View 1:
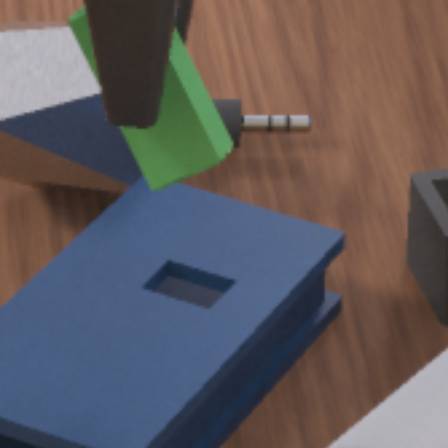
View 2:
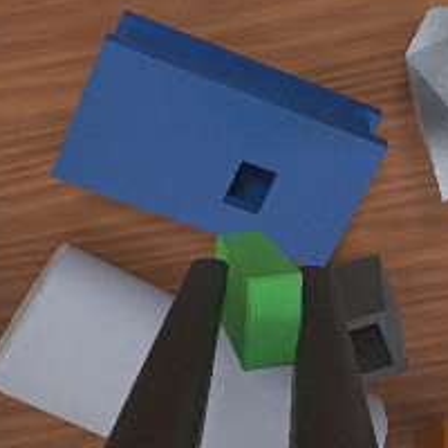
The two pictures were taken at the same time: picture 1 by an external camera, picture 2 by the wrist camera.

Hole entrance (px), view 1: (188, 284)
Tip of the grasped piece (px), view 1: (194, 170)
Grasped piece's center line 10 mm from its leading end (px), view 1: (168, 118)
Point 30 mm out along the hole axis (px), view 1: (191, 136)
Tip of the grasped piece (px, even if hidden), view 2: (236, 266)
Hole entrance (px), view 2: (249, 188)
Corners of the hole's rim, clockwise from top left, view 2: (242, 160), (277, 173), (257, 215), (222, 202)
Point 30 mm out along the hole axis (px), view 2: (234, 289)
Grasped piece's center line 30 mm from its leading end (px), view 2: (269, 314)
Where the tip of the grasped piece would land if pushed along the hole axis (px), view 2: (248, 190)
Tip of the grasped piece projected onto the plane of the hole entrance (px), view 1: (192, 285)
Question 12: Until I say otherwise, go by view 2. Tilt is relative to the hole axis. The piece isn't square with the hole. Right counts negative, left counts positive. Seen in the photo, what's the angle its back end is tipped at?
-13°
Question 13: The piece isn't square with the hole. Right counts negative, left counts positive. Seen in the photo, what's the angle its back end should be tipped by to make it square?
13°
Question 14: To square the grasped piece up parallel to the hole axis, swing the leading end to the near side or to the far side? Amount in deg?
Near side, 32°
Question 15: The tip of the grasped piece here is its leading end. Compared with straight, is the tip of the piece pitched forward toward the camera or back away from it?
The tip is pitched back away from the camera.
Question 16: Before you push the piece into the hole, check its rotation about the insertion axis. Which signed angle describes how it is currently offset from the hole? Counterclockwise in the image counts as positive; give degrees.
+18°
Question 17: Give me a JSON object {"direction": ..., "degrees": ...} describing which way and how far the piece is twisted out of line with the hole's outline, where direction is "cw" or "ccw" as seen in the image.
{"direction": "ccw", "degrees": 18}
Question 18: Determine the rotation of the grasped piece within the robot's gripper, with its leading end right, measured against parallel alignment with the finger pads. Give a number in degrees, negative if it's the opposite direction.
-15
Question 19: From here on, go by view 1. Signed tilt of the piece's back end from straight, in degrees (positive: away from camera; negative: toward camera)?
+23°
